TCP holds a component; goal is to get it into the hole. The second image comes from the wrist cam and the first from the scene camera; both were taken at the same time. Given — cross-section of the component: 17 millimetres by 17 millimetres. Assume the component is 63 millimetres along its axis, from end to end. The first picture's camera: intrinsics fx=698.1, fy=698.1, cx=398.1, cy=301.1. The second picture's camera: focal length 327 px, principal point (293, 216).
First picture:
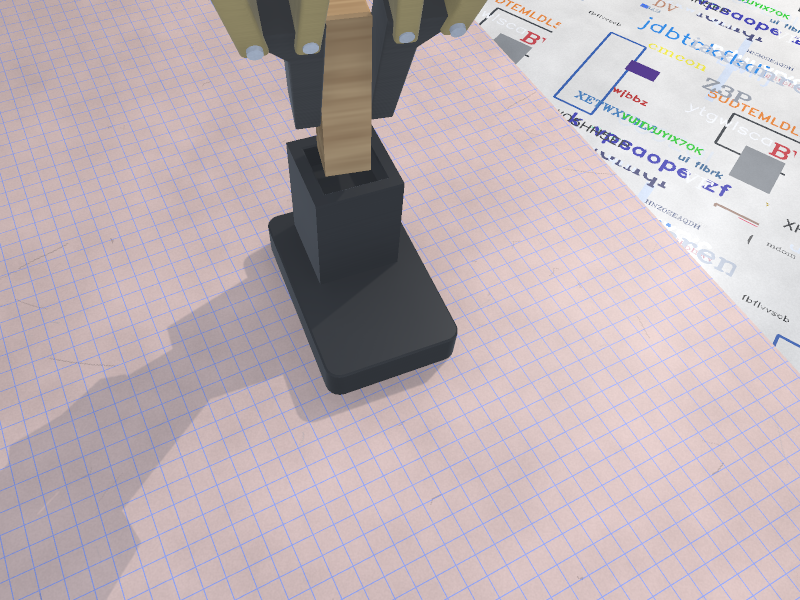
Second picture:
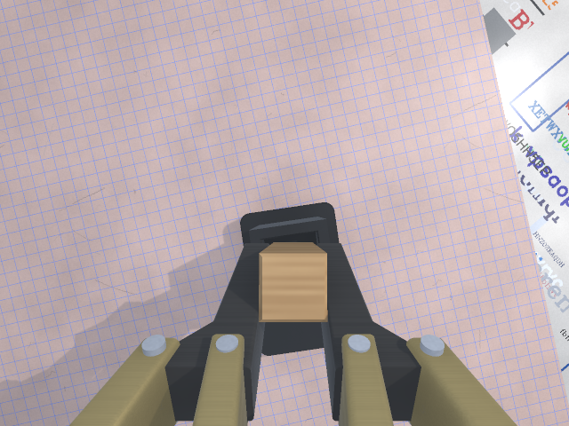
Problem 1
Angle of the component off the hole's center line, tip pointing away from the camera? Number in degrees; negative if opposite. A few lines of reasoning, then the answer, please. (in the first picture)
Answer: If it were straight, the component would be seen about 45° from end-on
It's seen about 48° from end-on
Its tail end leans 48 - 45 = 3° away from the camera, so its tip points toward the camera
So: -3
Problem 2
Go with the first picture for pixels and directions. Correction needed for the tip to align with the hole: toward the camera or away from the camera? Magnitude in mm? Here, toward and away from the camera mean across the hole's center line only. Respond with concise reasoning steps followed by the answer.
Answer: Tip at (343, 159), hole at (344, 162)
Gap along the axis ≈ 0.6 mm
Pushed straight in, it lands at (343, 161)
Its miss has a component of 1.6 px away from the camera
Scale that way ≈ 1.92 px/mm
Offset = 1.6 / 1.92 = 0.8 mm
So: 0.8 mm toward
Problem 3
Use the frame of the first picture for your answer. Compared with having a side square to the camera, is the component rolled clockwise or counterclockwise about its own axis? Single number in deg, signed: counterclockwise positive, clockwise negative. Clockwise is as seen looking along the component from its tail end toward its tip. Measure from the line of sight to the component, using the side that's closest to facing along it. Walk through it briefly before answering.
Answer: Across its tip, its midline runs from (323, 162) to (363, 156)
Square to the camera, that would run from (323, 160) to (363, 159)
So it's rolled about 11° counterclockwise
So: +11
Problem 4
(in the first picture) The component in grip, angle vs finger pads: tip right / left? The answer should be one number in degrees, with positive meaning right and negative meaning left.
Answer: 0
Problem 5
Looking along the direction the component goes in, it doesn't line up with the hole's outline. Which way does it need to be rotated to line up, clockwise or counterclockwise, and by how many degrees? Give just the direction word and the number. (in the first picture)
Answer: counterclockwise 8
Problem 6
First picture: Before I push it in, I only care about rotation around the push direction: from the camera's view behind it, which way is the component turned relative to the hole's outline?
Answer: Clockwise
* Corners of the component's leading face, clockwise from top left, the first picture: (320, 149), (359, 143), (368, 170), (327, 176)
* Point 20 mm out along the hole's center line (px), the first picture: (344, 121)
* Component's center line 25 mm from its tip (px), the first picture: (342, 104)
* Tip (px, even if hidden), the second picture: (293, 261)
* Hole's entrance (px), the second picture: (293, 263)
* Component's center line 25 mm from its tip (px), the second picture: (293, 268)
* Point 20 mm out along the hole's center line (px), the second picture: (293, 272)
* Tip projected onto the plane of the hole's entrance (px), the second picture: (293, 261)
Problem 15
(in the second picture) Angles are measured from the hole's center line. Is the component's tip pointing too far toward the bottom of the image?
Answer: Yes
